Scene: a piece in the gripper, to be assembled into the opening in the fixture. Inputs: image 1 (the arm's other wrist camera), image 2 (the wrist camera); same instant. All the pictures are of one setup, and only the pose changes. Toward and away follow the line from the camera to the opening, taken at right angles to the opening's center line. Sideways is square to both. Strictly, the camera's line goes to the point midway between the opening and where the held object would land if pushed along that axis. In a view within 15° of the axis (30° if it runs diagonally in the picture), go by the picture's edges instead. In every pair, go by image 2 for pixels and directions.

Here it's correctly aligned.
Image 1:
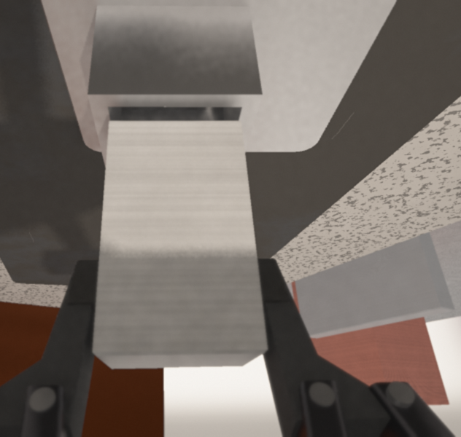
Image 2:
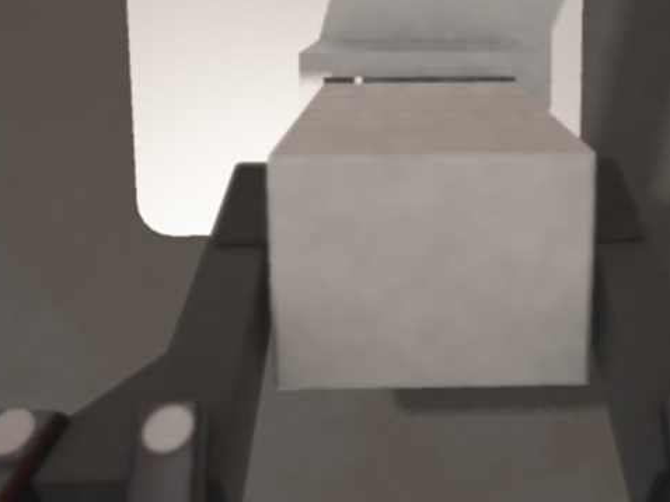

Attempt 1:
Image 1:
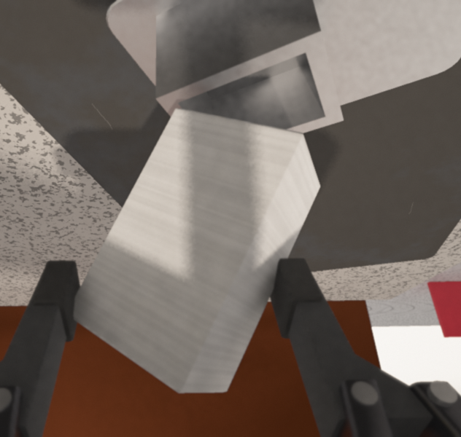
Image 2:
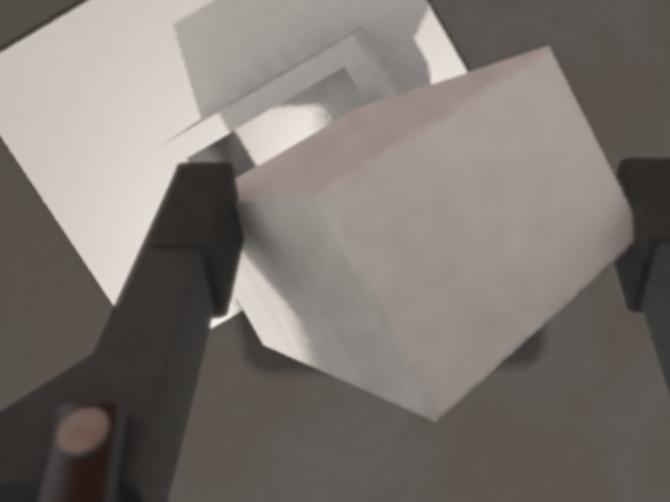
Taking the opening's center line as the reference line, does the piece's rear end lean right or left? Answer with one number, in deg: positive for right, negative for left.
17.5
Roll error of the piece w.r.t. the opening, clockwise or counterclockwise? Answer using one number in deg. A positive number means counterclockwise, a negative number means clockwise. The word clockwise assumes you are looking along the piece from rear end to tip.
-3.0
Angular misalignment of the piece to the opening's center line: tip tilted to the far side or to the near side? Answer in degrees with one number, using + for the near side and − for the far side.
-27.5
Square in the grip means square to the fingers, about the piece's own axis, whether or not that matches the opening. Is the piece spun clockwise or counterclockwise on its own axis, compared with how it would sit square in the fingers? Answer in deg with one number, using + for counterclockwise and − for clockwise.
31.1
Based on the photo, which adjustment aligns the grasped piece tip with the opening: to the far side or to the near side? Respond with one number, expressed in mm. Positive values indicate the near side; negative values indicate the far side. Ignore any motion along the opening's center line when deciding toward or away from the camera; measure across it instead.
3.0
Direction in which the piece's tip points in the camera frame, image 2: [-0.48, 0.17, 0.86]

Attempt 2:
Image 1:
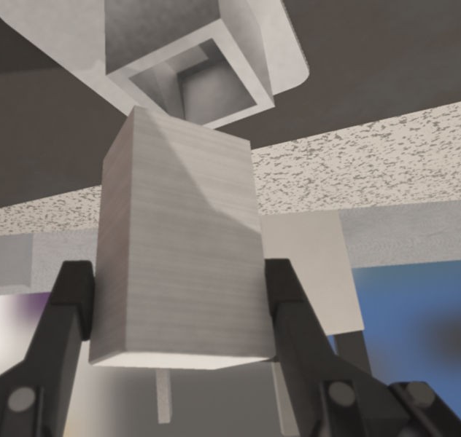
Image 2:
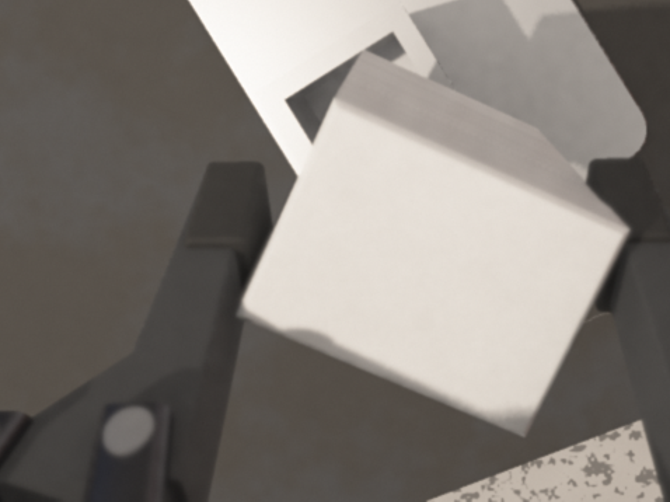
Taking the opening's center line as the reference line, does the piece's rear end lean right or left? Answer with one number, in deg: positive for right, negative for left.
3.3
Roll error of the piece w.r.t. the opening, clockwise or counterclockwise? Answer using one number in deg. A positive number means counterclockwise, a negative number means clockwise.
33.3
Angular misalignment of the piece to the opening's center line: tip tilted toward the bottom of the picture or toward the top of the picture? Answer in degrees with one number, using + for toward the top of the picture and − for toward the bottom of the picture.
6.6
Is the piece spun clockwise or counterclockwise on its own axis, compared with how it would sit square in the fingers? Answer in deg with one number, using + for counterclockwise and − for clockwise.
-24.9
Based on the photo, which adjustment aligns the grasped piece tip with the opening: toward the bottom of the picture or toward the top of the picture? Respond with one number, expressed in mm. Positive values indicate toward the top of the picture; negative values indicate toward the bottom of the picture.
1.1
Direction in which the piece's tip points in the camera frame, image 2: [-0.03, -0.12, 0.99]

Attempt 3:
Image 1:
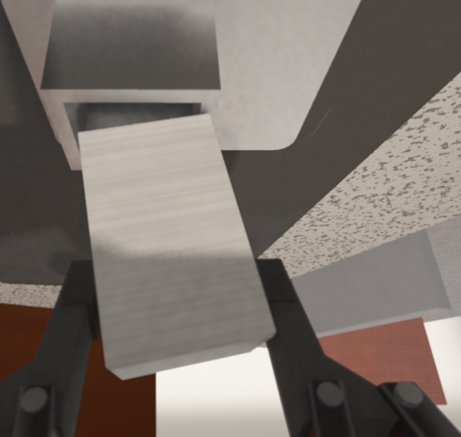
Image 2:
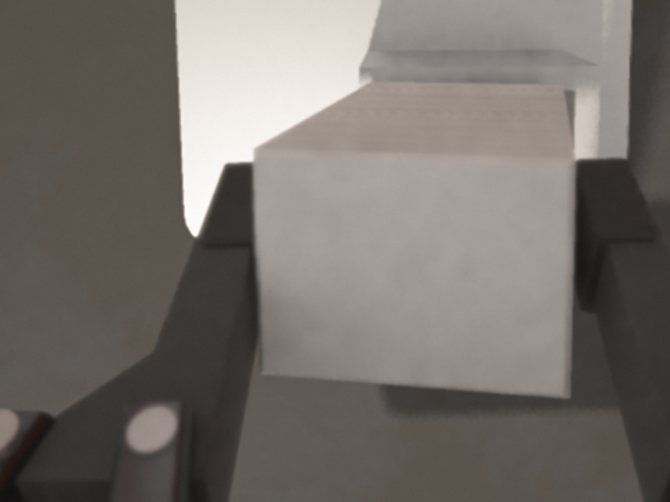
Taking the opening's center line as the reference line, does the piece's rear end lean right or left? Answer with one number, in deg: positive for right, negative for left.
-10.5
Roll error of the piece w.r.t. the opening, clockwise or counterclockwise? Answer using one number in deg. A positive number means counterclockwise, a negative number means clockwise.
0.0
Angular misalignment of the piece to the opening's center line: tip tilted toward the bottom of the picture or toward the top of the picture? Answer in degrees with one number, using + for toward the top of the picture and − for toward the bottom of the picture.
-0.1
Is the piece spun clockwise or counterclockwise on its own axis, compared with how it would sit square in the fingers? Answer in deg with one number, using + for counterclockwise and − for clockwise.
0.0
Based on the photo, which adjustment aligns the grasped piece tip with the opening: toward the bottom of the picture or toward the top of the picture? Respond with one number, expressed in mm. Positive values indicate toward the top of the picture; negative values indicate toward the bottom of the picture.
-2.8
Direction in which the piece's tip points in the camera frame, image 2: [0.16, -0.12, 0.98]

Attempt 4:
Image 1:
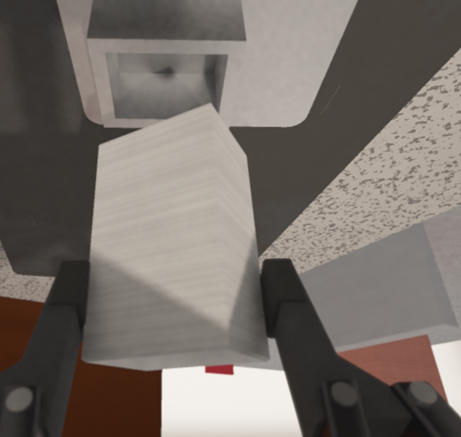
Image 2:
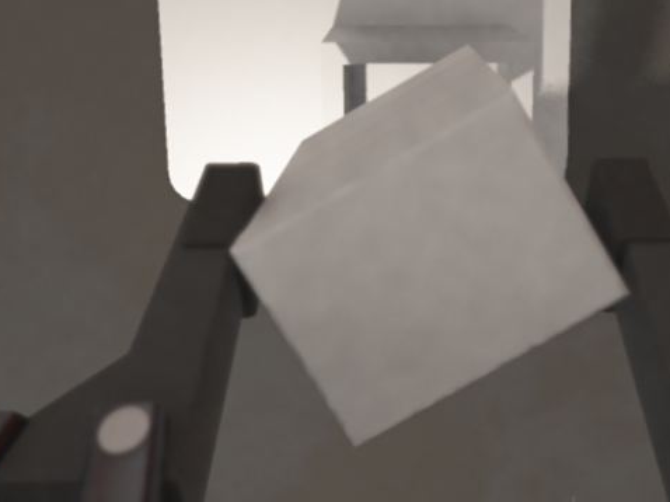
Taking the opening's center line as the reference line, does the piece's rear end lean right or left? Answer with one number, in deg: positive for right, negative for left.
-1.0
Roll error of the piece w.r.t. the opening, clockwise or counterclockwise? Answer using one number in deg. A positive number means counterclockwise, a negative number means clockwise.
29.8
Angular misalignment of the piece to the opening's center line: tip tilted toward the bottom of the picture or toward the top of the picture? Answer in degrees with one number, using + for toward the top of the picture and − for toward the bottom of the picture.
-2.8
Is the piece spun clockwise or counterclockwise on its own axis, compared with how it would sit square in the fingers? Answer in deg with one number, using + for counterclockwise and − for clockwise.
29.8
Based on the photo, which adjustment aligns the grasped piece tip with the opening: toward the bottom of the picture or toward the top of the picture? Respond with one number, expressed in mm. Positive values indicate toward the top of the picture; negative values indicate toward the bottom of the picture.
-0.8
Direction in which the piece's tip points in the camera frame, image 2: [-0.03, -0.12, 0.99]

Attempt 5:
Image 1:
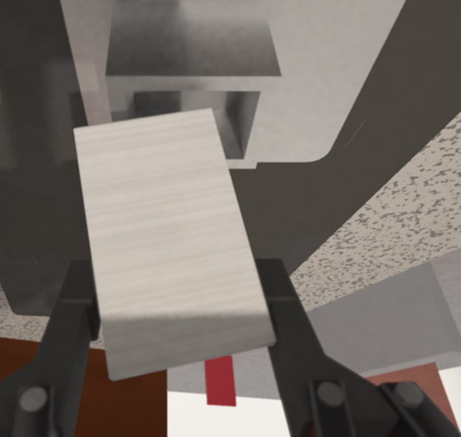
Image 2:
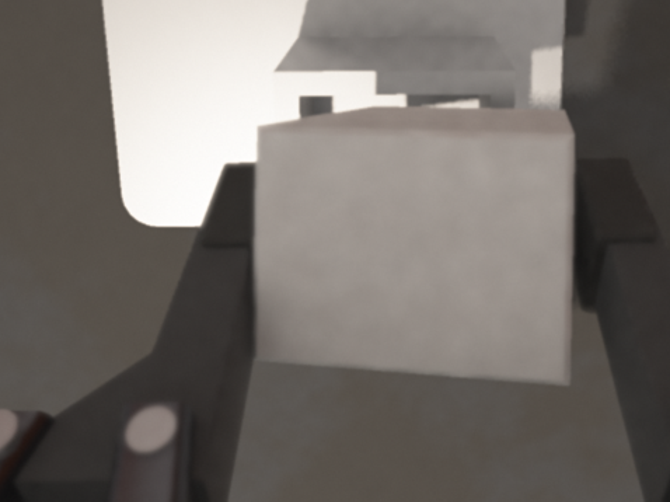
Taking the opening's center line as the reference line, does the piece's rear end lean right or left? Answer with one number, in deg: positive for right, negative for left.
-9.6
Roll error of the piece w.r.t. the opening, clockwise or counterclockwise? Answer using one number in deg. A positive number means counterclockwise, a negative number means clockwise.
0.0
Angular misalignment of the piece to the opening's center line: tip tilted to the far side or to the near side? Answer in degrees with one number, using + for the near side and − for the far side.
-14.6
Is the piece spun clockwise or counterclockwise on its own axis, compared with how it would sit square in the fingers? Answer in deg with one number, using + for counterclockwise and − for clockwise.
-1.3
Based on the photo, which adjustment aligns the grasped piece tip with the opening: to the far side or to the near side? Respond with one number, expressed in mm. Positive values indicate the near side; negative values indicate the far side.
2.2
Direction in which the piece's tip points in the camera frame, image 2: [0.16, 0.00, 0.99]
